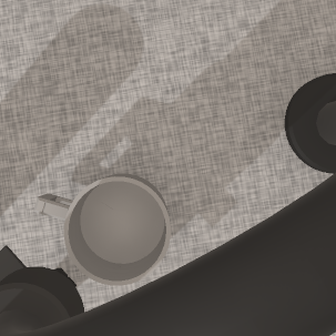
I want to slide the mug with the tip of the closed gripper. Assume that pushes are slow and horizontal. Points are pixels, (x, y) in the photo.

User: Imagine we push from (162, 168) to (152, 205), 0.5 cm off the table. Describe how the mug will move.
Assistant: It slides, and turns clockwise by about 20° (seen from above).

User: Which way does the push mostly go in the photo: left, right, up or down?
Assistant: down
